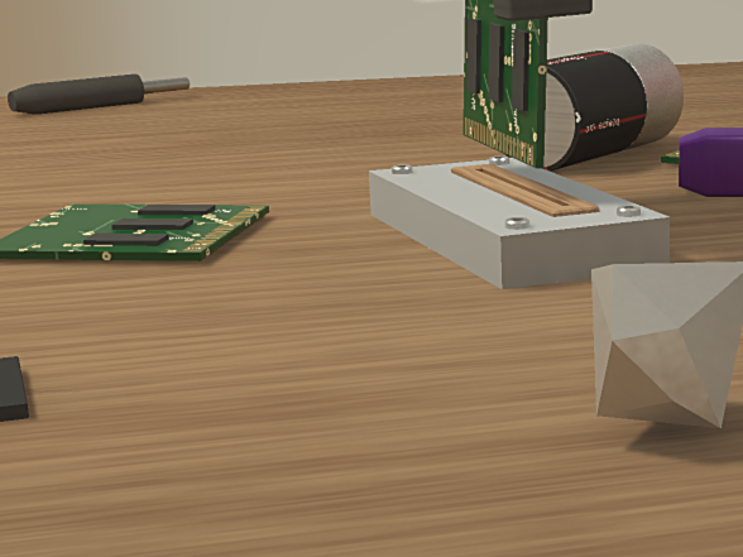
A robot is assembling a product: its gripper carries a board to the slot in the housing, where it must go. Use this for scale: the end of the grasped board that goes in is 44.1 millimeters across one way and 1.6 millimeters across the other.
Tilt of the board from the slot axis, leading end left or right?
left

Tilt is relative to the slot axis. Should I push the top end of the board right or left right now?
Left

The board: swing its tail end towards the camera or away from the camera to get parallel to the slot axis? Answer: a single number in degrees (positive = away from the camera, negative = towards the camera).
-1

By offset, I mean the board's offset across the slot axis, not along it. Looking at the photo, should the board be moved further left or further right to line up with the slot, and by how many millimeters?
Further right, 3.6 mm

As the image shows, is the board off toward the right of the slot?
No

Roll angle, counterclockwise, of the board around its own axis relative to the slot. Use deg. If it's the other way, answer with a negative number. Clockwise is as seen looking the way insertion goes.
-4

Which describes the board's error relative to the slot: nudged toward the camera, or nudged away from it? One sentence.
It's nudged away from the camera.

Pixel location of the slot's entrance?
[520, 185]

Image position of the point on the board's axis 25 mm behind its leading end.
[503, 21]

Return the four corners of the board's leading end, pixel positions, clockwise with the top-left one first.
[463, 135], [470, 135], [543, 168], [535, 168]

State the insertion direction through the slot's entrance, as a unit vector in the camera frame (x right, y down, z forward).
[0.01, 0.95, 0.30]

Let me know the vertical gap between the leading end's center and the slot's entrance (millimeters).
5.9 mm

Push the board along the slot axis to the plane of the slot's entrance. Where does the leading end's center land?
[501, 180]

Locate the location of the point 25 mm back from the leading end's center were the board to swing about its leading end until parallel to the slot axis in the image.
[497, 21]

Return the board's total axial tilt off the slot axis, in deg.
3°
